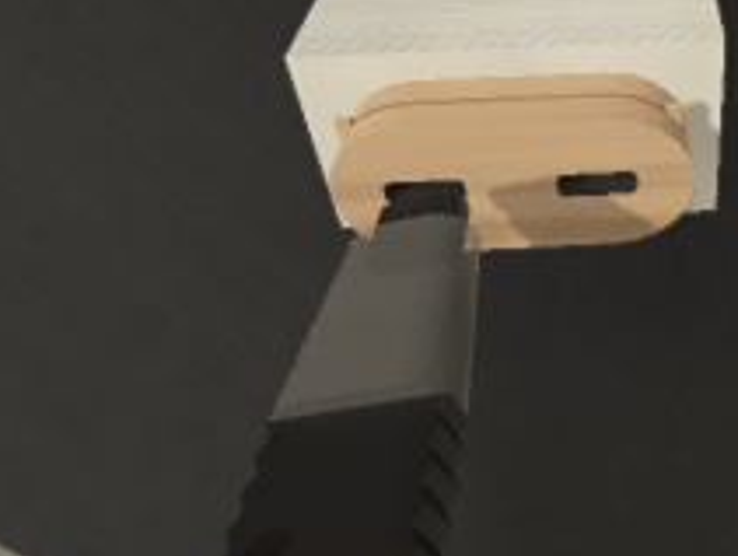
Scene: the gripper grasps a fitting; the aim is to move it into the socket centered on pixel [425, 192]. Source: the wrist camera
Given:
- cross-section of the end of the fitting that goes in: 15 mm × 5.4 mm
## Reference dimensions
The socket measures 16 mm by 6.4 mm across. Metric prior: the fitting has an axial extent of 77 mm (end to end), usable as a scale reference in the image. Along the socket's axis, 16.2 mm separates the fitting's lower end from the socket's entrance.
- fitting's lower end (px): (426,207)
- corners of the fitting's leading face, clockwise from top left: (380,205), (460,189), (471,209), (393,224)
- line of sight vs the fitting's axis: 50.9°
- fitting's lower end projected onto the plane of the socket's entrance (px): (442,138)

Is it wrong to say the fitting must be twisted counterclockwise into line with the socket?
Yes

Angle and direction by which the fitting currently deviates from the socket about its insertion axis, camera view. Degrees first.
13.7° counterclockwise

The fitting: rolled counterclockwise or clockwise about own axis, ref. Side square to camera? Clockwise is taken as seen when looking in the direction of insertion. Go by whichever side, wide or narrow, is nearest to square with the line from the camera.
counterclockwise

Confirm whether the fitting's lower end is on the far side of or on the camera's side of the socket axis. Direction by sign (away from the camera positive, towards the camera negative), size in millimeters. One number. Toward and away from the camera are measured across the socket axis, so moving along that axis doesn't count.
-15.4

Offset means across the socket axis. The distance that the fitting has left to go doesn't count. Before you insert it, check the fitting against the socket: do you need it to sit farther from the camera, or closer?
Farther
